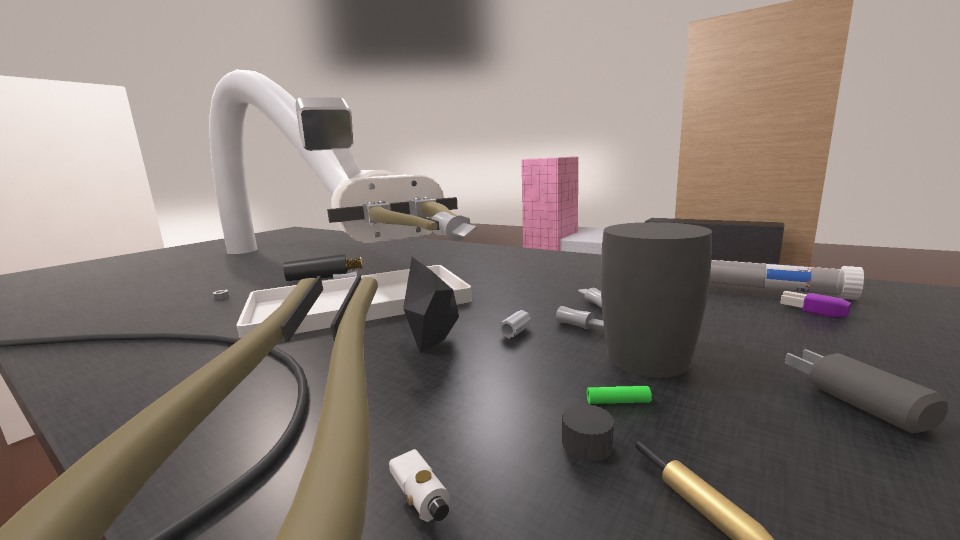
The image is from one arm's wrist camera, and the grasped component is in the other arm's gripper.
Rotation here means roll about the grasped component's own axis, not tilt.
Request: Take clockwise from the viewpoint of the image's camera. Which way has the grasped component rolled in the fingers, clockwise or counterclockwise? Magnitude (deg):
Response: 30 deg counterclockwise

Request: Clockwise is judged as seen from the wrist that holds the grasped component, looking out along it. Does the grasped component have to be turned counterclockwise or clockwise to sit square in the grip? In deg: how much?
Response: 30 deg counterclockwise

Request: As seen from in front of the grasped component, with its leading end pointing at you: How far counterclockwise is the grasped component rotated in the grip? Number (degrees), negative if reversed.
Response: 30
